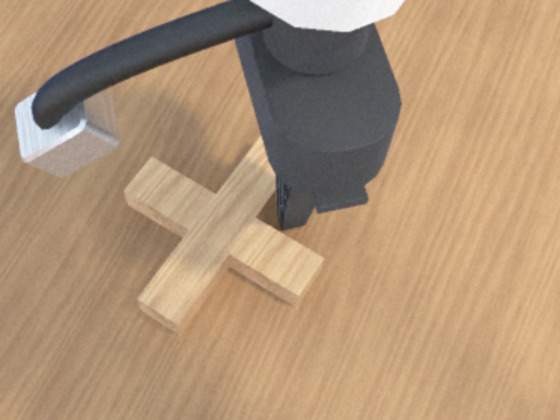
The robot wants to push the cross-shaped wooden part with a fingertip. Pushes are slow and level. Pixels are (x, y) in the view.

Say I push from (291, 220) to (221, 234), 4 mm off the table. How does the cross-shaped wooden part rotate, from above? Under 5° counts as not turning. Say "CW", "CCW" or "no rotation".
no rotation
